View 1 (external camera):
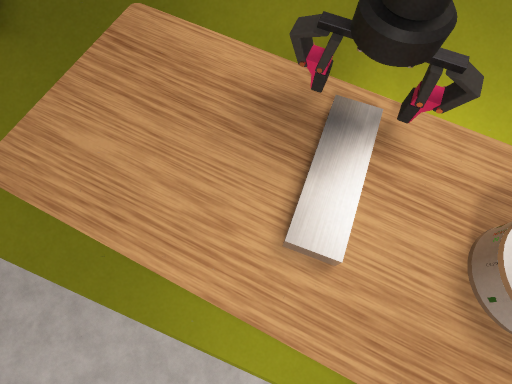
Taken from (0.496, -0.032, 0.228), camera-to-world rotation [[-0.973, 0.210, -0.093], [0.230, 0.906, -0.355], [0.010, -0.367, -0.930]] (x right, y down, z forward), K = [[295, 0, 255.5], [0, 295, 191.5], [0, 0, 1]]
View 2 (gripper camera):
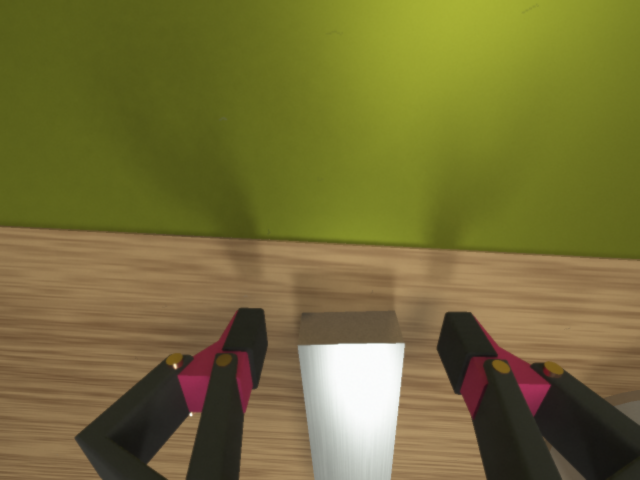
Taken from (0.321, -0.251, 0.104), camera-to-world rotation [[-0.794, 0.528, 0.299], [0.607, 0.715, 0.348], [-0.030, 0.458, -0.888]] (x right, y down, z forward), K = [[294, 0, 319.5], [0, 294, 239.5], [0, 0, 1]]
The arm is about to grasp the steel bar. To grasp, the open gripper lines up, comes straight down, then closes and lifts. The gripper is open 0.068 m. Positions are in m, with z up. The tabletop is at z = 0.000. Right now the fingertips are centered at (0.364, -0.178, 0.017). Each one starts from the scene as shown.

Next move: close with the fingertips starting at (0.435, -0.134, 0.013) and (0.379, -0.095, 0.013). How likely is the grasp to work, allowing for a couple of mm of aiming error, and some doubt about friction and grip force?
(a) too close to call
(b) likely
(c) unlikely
b

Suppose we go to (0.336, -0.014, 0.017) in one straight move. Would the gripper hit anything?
Yes.

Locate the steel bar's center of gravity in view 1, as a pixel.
(335, 174)

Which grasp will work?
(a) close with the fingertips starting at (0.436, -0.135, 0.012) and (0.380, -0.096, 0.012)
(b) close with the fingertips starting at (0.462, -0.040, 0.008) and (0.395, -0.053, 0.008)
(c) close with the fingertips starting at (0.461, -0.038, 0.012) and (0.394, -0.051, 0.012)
(a)

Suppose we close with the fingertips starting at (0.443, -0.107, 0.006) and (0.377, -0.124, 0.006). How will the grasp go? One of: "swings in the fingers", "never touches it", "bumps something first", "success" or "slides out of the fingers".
bumps something first

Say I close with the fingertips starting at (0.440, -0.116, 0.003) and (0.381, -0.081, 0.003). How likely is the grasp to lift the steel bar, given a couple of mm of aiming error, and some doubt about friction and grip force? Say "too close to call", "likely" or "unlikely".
likely
